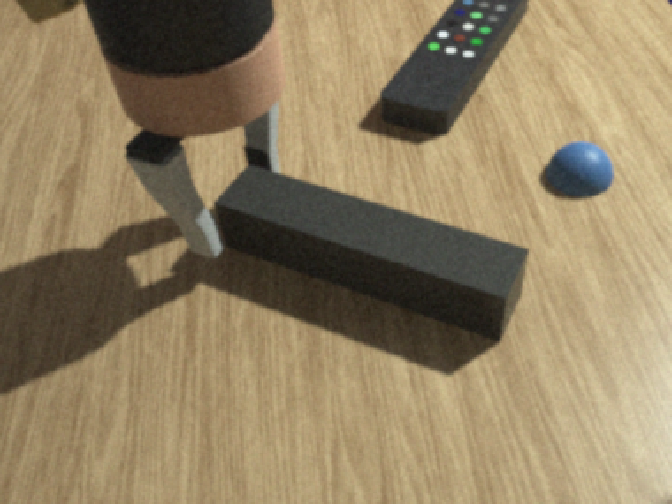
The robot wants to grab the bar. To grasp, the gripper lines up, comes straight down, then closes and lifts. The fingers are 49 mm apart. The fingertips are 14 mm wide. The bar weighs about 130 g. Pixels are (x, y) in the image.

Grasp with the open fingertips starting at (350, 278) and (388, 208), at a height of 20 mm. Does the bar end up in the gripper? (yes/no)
yes
